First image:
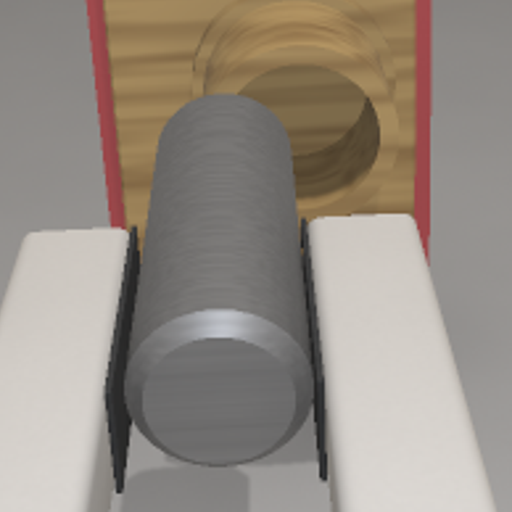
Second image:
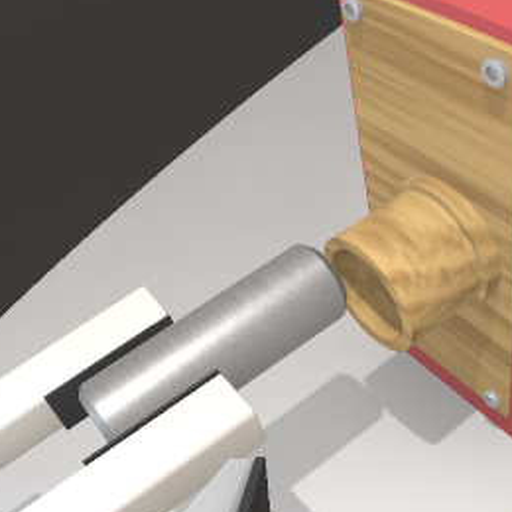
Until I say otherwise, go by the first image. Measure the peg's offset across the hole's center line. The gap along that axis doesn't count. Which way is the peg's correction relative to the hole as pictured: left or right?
Right
